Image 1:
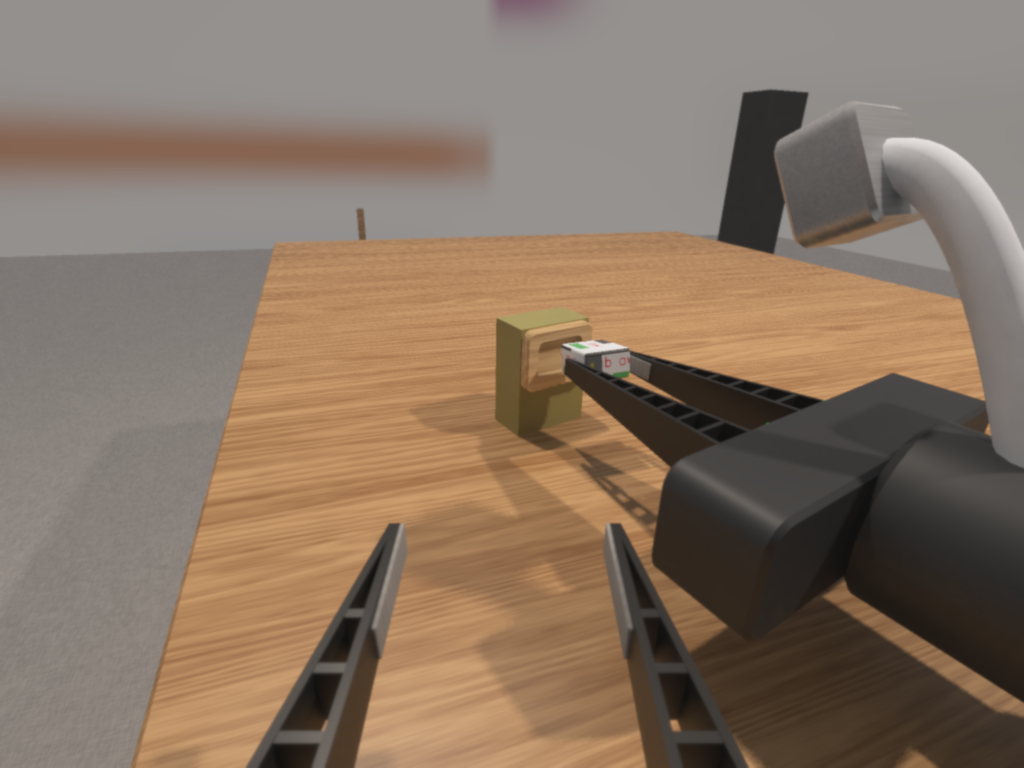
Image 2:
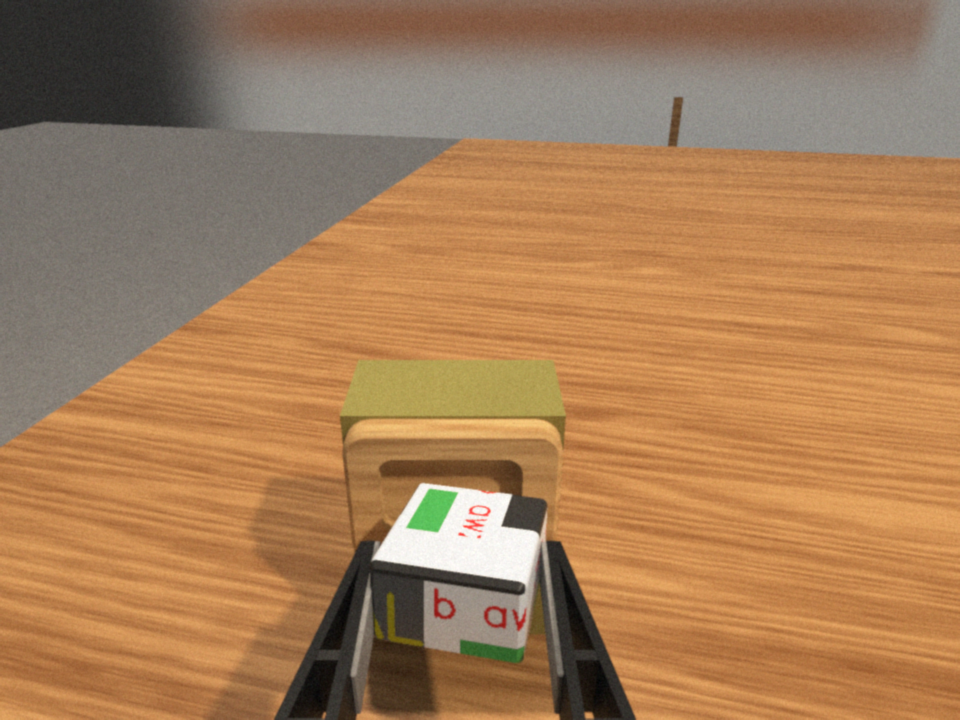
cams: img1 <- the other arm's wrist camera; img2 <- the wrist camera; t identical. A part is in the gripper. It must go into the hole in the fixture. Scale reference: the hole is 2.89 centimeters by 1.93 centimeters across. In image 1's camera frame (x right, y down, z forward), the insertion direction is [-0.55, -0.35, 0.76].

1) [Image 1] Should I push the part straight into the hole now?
Not yet. Tilt the part's back end 16° away from the camera, pivoting on its leading end. Shift the part 5.3 mm down in the image and 4.0 mm towards the camera. Then slide it straight in.
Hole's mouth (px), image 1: [560, 355]
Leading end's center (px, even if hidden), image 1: [582, 355]
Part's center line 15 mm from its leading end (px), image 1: [596, 361]
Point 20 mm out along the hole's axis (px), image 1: [584, 368]
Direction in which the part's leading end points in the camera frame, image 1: [-0.35, -0.23, 0.91]
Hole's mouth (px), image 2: [450, 498]
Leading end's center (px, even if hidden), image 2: [481, 523]
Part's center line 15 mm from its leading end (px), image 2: [462, 570]
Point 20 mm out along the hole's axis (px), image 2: [447, 571]
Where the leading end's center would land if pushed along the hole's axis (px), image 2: [481, 488]
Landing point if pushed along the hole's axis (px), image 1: [569, 349]

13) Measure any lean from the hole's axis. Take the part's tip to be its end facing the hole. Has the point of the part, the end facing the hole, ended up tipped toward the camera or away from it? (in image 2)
Away from it

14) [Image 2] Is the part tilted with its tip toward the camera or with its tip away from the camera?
It's tilted 9° with its tip away from the camera.

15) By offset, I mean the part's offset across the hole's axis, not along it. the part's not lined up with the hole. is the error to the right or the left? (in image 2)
to the right

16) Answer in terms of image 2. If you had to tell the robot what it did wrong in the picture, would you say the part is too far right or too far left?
I'd say it's too far right.
